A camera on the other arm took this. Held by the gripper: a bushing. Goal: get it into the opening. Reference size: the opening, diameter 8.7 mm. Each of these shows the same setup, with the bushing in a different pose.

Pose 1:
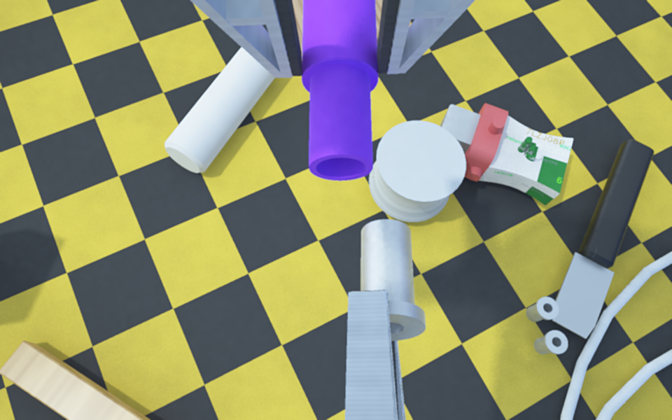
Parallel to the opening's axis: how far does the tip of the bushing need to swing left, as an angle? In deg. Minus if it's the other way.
+2
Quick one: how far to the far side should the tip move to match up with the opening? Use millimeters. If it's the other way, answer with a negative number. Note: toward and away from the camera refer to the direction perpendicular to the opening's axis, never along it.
+1.1
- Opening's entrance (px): (340, 168)
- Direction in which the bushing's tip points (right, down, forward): [0.03, -0.83, 0.55]

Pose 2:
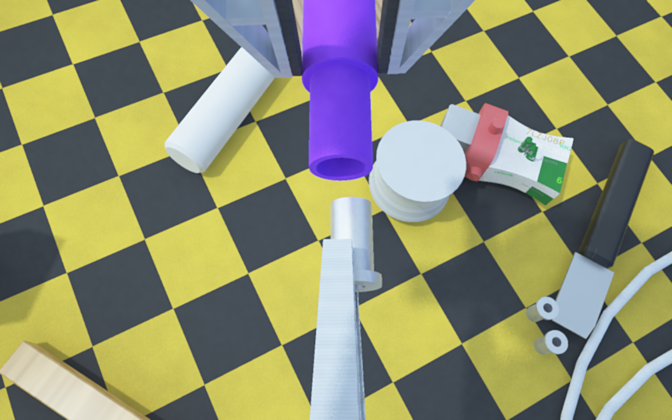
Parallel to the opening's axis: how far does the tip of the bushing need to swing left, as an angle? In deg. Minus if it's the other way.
0
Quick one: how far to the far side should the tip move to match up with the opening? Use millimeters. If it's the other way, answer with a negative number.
-12.7
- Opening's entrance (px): (340, 168)
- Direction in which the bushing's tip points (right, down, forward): [-0.01, -0.94, 0.33]

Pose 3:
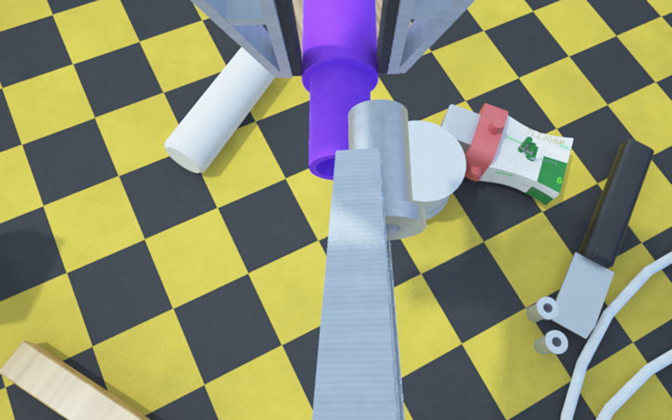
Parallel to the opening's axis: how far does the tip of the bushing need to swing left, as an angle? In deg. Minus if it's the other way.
0
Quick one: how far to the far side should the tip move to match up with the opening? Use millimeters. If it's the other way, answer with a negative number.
+19.8
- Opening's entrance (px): (340, 168)
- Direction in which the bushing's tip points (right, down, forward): [-0.01, -0.95, 0.32]

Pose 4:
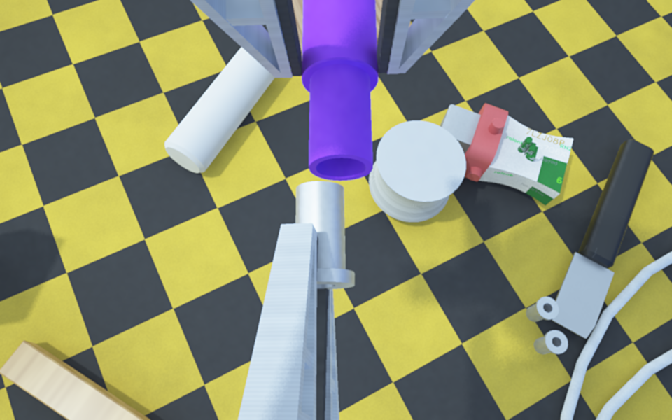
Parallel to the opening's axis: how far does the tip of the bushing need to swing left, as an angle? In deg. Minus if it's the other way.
0
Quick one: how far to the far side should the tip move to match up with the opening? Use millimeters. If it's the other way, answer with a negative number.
+1.6
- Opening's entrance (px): (340, 168)
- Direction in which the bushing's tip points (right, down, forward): [-0.01, -0.97, 0.26]

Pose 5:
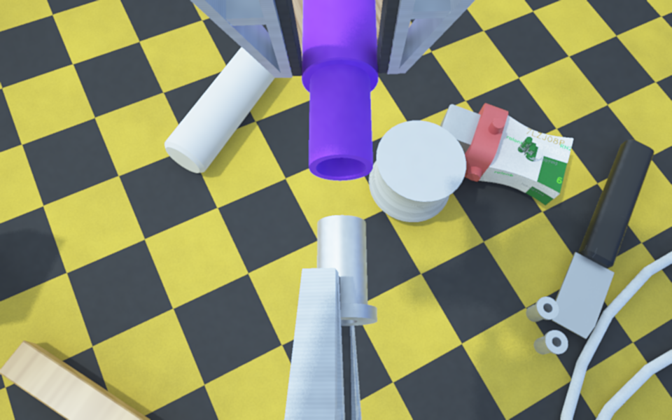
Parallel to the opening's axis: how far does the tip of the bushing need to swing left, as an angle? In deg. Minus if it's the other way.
0
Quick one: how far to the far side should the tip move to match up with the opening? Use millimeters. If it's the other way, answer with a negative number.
0.0
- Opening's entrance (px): (340, 168)
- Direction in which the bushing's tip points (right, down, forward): [-0.01, -0.94, 0.33]

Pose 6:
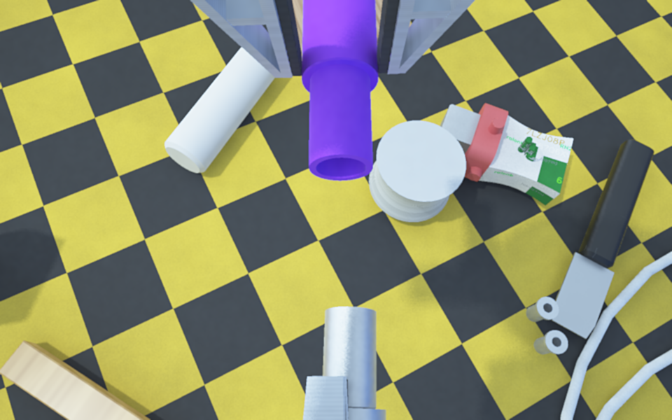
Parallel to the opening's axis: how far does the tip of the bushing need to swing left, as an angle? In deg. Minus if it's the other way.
+2
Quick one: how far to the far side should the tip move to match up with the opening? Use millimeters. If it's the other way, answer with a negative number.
+0.1
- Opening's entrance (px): (340, 168)
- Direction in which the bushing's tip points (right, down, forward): [0.03, -0.93, 0.37]

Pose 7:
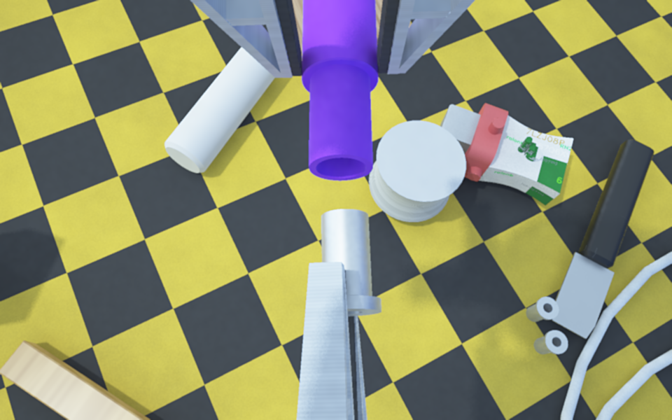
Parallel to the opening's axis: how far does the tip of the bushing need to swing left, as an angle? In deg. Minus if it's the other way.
-1
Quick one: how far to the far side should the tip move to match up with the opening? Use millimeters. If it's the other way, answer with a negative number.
-1.2
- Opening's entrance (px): (340, 168)
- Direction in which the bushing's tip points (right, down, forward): [-0.03, -0.95, 0.30]

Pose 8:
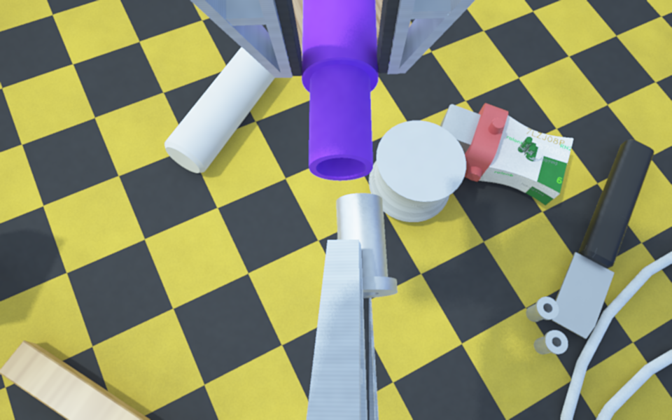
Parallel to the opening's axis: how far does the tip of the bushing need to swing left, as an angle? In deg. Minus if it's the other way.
-2
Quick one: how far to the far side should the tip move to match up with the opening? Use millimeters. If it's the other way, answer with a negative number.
-2.3
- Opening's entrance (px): (340, 168)
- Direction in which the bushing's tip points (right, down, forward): [-0.04, -0.96, 0.29]
